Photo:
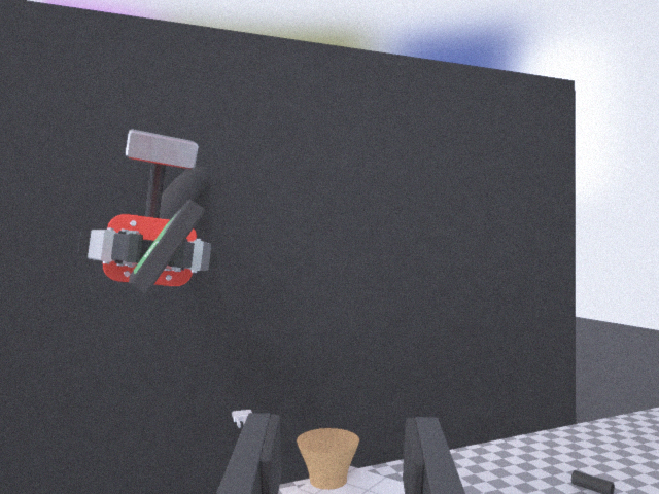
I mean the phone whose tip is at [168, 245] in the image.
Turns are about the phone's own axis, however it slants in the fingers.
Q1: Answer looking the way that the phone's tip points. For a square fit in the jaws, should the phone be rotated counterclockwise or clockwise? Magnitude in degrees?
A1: 27° clockwise
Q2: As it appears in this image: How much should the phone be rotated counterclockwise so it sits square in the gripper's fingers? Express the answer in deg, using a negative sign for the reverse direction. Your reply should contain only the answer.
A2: 27
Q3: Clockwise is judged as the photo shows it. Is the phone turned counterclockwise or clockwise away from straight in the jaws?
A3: Clockwise
